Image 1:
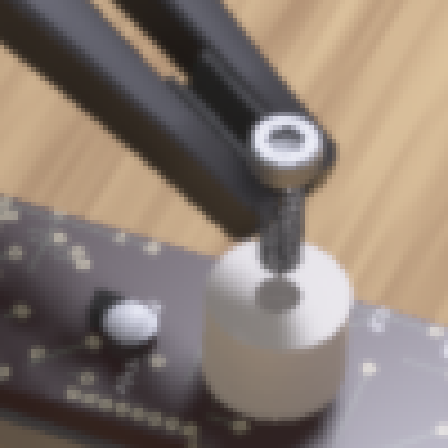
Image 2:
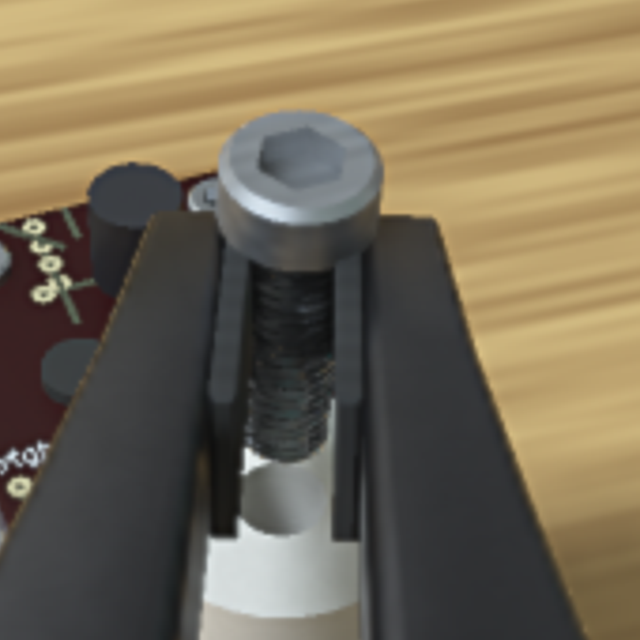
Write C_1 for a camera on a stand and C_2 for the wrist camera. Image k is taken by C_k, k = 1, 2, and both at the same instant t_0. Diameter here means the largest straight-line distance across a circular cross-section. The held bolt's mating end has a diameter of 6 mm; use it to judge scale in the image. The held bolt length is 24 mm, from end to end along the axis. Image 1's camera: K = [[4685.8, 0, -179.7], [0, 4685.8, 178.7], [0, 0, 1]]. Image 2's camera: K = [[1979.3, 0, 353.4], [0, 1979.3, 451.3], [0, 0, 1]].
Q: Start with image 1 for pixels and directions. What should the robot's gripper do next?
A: It's lined up and straight, so guide it straight in.

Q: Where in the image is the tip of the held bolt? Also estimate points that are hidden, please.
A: x=280, y=259

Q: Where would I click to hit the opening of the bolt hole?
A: x=278, y=294

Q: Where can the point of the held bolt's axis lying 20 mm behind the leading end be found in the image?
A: x=285, y=158

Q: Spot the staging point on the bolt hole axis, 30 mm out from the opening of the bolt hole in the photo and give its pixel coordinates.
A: x=287, y=142

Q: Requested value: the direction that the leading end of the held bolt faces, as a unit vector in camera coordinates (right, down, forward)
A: [0.04, 0.66, 0.75]

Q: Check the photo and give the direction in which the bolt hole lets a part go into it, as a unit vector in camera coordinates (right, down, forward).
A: [0.03, 0.67, 0.74]

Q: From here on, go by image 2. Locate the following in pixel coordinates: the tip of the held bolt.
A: x=283, y=431

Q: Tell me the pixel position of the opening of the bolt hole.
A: x=280, y=498

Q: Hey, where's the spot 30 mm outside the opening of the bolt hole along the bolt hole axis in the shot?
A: x=297, y=165

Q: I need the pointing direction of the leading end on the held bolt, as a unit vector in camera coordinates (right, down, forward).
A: [-0.07, 0.64, 0.77]

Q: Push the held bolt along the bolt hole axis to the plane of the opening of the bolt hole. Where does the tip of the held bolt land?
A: x=280, y=499

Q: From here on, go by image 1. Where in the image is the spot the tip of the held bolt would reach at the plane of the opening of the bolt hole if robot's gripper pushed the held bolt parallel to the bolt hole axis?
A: x=277, y=294

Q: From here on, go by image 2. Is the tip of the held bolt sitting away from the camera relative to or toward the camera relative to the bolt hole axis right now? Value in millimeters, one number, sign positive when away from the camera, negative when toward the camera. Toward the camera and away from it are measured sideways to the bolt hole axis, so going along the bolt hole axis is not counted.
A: 0
